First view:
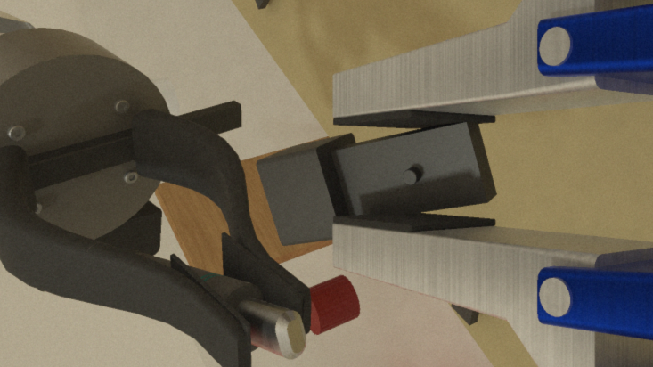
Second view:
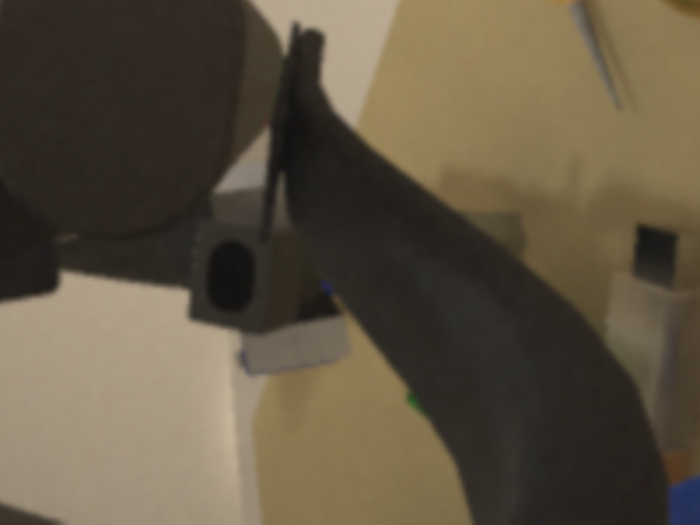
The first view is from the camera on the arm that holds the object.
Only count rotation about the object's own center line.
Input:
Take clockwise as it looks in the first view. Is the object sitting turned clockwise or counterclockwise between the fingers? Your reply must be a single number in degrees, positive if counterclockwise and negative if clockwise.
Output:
16
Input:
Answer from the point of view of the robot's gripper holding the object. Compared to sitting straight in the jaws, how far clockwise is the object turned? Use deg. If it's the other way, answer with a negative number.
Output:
-16
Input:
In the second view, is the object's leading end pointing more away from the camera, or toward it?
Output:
toward
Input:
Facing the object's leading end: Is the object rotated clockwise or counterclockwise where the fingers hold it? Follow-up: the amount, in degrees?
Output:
16 deg clockwise
